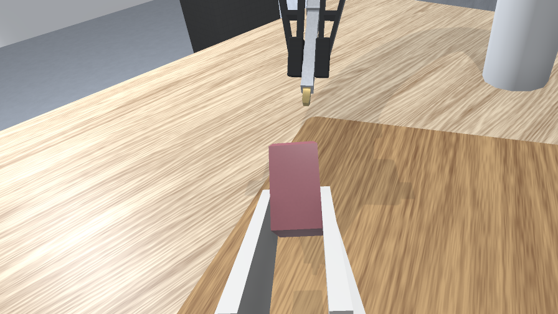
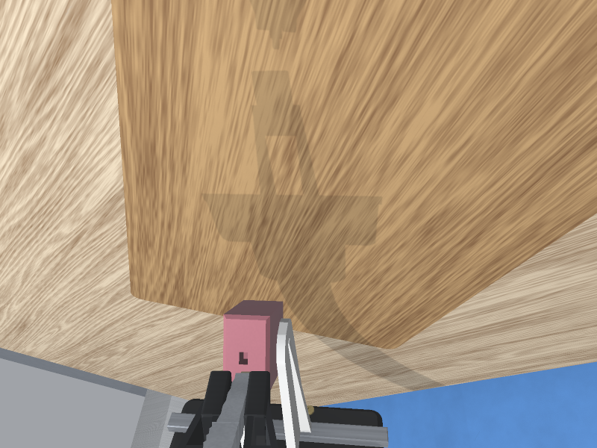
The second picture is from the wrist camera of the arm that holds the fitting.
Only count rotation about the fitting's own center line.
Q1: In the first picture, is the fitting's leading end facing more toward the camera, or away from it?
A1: Toward

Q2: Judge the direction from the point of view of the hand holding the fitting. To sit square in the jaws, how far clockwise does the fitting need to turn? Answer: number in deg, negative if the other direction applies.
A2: 0.0

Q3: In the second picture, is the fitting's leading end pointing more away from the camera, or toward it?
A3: Away

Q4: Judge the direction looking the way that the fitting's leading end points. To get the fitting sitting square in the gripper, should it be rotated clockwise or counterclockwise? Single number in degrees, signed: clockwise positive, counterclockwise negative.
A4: 0.0
